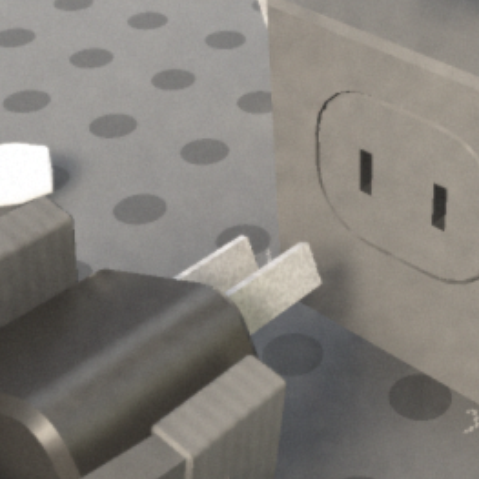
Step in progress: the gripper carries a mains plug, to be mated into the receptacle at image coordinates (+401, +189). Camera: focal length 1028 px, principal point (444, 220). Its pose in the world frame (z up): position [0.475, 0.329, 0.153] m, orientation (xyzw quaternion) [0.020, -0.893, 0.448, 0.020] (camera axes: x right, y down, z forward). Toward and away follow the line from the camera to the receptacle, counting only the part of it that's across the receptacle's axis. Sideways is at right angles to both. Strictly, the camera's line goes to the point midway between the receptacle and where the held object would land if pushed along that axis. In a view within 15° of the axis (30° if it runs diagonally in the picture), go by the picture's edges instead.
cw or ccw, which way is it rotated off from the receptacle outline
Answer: ccw

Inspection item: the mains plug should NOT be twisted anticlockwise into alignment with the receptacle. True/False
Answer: True

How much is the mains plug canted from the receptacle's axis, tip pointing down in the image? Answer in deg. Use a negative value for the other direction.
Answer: 0.5

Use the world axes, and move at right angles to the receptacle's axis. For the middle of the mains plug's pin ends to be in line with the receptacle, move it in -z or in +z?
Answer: +z

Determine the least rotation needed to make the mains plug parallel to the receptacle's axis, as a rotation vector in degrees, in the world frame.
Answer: [-1, 0, 0]

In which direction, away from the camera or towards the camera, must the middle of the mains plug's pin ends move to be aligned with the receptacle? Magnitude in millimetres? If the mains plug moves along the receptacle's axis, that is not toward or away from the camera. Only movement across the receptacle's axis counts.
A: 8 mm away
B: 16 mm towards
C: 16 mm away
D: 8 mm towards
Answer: B

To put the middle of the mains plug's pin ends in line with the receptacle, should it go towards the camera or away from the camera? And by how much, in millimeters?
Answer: 16 mm towards

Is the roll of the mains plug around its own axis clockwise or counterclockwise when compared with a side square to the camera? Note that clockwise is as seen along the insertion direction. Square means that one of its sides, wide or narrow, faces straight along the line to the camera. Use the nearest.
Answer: Clockwise

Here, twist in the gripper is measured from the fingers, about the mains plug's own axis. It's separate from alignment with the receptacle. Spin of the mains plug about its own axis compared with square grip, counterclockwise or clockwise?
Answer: Counterclockwise

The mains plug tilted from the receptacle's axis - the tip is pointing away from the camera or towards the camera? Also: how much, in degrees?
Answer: 0.5° away

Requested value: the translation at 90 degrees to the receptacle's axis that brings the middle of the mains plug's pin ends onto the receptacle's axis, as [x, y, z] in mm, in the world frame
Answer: [-9.7, 6.9, 11.0]
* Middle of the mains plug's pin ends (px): (281, 257)
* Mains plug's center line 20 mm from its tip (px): (172, 331)
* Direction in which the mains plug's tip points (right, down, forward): [0.59, -0.45, 0.67]
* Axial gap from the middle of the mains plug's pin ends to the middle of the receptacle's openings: 12 mm
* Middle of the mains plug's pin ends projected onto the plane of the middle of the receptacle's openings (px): (336, 220)
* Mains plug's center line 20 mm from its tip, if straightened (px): (172, 333)
